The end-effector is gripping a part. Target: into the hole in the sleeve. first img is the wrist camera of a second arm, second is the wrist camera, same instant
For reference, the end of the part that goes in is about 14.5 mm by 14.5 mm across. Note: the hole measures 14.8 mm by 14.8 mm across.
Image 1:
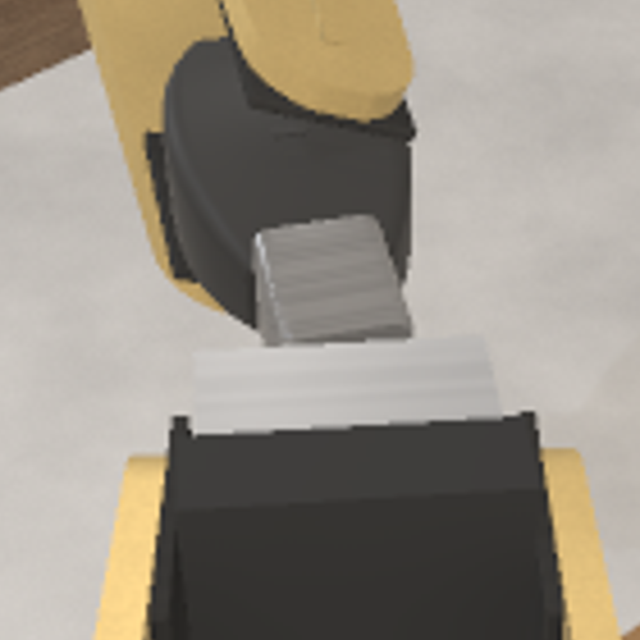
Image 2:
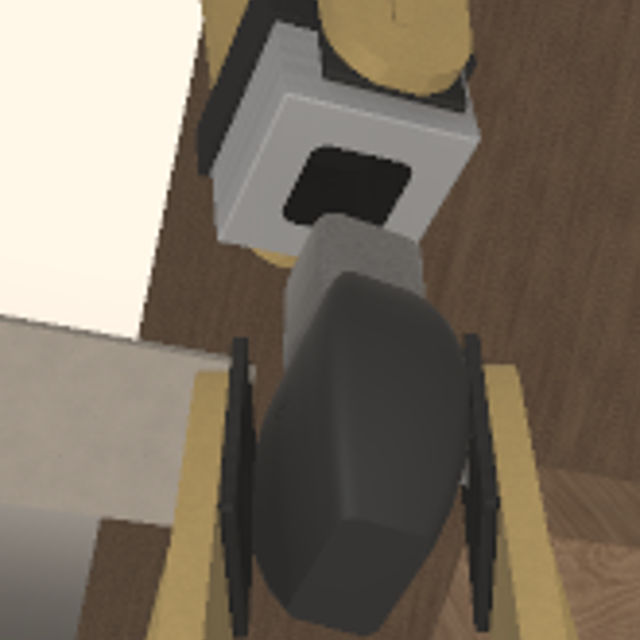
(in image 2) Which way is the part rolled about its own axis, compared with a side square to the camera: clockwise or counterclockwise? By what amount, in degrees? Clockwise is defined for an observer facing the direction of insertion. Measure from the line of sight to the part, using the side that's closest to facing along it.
Clockwise, 24 deg
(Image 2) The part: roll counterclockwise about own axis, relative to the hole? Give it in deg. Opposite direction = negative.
-2
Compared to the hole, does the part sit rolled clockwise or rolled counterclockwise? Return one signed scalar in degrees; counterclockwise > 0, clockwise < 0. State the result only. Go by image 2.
-2
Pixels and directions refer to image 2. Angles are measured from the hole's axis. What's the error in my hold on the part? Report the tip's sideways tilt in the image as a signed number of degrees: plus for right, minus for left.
5°
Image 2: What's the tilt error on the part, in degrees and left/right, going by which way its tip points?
5° right
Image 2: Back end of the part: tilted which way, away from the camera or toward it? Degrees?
Toward the camera, 12°
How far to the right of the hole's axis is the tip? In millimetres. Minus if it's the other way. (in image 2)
-0.7
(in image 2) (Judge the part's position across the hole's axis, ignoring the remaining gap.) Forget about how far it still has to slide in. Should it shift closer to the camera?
Yes
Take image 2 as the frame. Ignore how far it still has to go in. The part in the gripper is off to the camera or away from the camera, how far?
Away from the camera, 1.4 mm.
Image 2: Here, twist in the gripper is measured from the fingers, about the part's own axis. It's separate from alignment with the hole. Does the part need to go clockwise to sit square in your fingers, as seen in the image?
No
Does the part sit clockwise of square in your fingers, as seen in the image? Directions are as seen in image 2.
Yes
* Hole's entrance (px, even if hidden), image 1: (341, 451)
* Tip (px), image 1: (348, 377)
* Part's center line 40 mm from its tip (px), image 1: (277, 136)
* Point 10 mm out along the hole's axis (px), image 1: (334, 389)
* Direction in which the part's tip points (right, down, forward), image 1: [0.24, 0.75, -0.61]
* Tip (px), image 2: (353, 265)
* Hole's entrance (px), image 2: (346, 193)
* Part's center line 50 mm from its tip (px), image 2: (358, 552)
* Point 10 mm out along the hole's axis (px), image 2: (355, 247)
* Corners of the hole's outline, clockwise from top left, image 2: (315, 142), (418, 165), (375, 240), (276, 220)
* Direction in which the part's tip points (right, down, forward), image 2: [-0.04, -0.66, 0.75]
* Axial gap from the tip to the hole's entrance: 11.9 mm
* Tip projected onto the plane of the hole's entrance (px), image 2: (342, 201)
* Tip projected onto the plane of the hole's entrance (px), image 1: (357, 450)
